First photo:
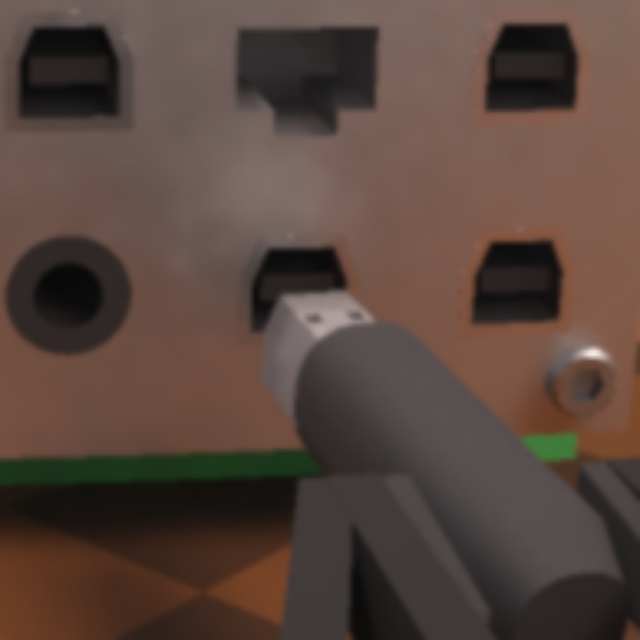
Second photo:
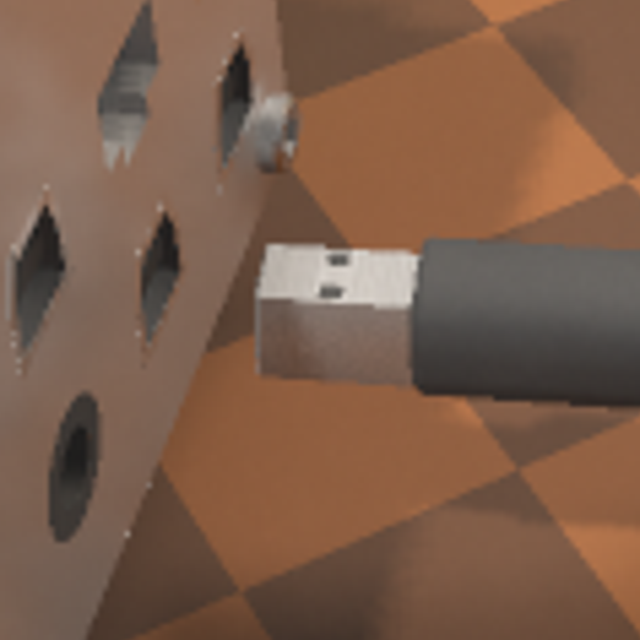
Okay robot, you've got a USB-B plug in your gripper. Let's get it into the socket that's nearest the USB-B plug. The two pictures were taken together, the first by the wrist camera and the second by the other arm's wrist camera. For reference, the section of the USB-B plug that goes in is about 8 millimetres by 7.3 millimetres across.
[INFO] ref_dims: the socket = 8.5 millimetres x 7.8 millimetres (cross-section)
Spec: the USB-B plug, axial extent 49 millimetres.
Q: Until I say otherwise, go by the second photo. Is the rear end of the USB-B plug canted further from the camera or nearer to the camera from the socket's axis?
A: Further
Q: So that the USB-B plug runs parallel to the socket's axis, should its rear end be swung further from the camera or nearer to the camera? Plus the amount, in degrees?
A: Nearer, 5°
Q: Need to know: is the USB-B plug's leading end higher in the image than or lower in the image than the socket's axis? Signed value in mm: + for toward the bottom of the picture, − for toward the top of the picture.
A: 1.3
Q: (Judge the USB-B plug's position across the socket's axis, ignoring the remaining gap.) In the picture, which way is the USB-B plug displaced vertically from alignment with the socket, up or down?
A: Down
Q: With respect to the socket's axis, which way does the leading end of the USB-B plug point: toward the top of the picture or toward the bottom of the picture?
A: Down
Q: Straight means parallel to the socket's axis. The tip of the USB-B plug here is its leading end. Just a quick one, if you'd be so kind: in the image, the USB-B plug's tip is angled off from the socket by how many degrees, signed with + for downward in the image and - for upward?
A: +4°
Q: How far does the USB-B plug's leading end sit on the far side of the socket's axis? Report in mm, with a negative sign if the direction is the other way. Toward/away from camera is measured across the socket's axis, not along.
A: 0.2
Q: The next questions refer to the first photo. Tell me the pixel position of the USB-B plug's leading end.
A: [309, 334]
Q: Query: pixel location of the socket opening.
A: [299, 290]
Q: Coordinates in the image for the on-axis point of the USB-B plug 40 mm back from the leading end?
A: [508, 561]
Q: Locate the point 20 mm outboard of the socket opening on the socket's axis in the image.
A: [351, 373]
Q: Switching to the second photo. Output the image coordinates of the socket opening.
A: [158, 273]
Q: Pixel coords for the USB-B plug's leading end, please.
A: [263, 304]
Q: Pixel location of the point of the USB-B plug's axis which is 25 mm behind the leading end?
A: [593, 327]
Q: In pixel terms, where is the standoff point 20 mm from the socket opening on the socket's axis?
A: [413, 308]
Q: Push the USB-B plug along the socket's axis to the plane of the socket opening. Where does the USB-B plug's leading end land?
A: [157, 290]
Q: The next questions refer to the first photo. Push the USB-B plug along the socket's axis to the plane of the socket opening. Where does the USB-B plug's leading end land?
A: [290, 301]
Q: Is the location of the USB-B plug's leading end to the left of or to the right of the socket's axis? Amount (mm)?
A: Left, 0.8 mm
